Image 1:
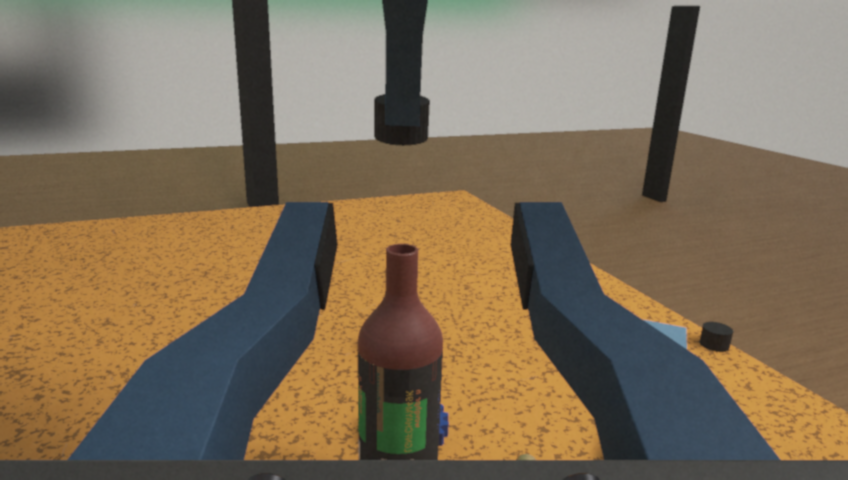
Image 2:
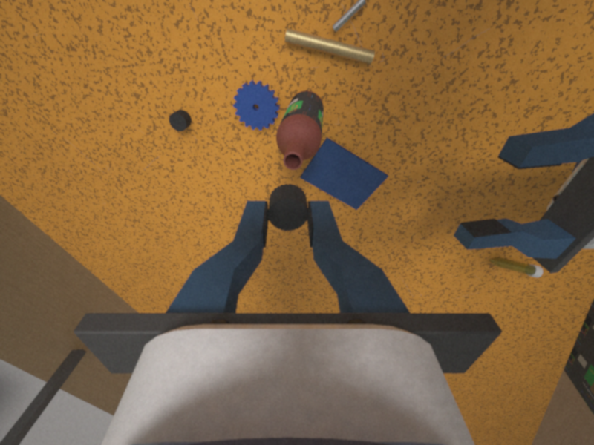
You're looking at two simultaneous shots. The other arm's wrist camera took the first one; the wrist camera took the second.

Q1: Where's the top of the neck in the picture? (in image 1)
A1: (402, 248)

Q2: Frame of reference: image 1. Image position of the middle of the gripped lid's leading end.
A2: (401, 137)

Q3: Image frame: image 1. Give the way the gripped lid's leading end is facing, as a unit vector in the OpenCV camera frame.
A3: [-0.04, 0.89, 0.46]

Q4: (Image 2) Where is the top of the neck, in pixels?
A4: (292, 161)

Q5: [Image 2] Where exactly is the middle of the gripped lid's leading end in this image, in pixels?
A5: (287, 200)

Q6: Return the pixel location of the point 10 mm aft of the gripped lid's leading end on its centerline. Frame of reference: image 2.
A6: (287, 211)

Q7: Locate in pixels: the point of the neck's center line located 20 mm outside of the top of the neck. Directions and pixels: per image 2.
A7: (288, 175)

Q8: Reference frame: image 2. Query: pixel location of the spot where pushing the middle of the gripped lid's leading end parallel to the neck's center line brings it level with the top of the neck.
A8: (296, 163)

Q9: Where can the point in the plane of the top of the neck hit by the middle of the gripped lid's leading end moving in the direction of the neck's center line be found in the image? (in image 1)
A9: (399, 251)

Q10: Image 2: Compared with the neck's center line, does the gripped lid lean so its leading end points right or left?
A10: Left

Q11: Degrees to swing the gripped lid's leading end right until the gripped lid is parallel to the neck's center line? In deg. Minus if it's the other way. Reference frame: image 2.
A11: 7

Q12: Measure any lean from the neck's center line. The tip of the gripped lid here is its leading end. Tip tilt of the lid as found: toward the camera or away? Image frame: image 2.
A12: As found, the tip is tilted 2° away from the camera.

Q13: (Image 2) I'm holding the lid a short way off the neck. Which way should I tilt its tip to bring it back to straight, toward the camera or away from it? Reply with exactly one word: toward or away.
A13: toward

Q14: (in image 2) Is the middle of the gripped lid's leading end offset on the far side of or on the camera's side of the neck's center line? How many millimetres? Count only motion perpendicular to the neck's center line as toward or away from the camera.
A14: Far side, 0.6 mm

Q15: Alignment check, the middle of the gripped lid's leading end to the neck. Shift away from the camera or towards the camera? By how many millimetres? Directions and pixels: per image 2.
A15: Towards, 0.6 mm

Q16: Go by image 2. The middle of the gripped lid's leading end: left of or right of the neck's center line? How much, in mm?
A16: Right, 2.7 mm

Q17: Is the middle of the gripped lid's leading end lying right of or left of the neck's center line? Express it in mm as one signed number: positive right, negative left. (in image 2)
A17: 2.7
